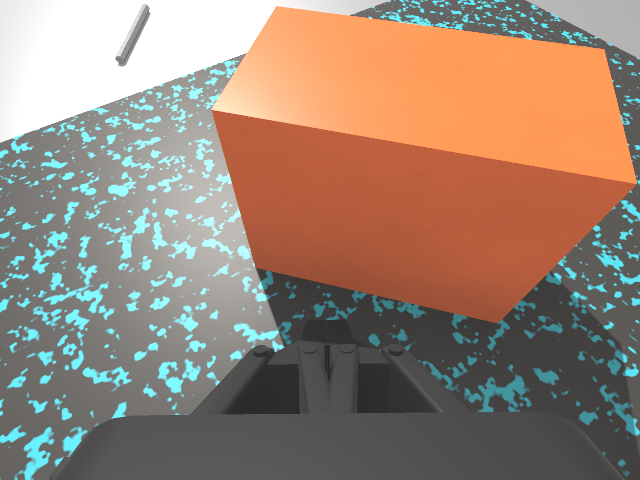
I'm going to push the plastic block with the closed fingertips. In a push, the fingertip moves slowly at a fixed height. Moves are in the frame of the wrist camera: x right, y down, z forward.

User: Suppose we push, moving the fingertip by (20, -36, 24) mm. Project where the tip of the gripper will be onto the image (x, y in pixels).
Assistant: (371, 247)

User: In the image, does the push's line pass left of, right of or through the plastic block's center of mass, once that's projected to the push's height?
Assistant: Through it

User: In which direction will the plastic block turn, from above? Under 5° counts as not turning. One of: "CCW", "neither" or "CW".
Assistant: neither
